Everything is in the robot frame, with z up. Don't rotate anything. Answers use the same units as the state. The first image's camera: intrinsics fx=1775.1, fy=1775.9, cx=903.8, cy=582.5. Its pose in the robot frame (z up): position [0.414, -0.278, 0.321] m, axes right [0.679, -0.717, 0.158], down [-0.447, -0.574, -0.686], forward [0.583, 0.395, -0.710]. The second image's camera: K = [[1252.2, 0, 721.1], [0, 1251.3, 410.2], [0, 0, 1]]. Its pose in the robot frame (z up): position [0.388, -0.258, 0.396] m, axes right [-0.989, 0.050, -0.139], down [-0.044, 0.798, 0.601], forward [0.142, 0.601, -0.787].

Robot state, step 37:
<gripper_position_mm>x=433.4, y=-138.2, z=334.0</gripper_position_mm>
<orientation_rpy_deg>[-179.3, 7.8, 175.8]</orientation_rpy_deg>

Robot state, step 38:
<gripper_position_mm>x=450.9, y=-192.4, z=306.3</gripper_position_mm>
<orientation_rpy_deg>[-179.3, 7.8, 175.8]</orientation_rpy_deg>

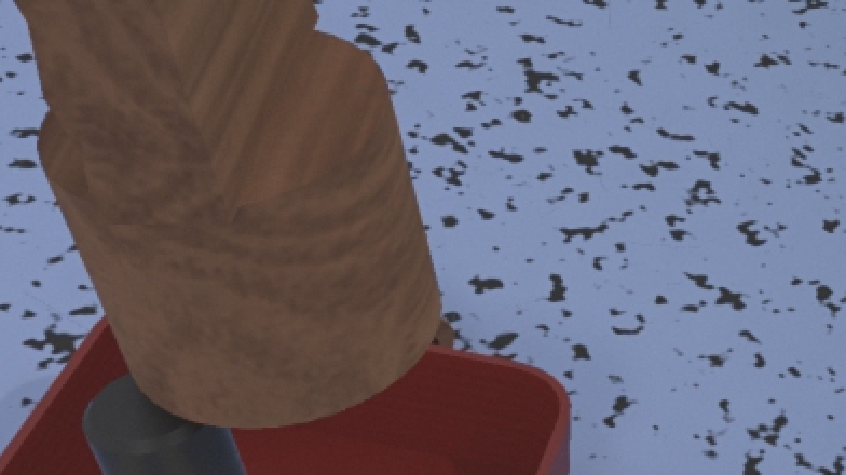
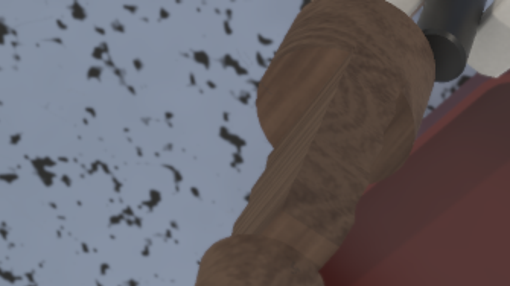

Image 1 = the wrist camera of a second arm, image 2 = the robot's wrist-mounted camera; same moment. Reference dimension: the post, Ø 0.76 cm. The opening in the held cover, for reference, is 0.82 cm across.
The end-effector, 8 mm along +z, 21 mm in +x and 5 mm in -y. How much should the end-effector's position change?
x=21.0, y=-5.0, z=8.0
